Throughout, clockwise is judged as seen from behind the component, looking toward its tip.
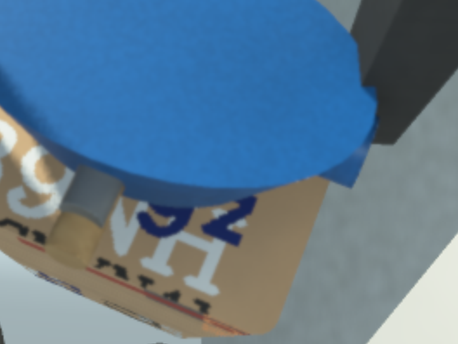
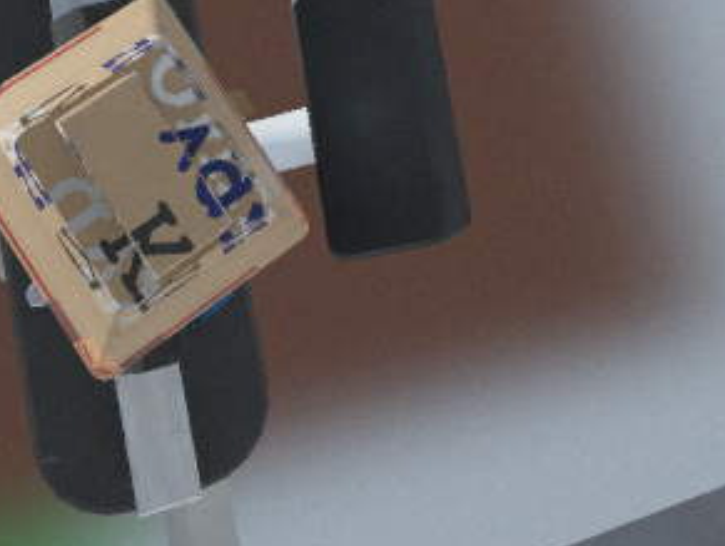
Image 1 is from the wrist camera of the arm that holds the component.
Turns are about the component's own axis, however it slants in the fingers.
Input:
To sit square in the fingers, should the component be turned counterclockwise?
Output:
yes
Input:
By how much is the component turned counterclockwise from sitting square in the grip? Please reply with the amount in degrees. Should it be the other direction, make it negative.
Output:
-22
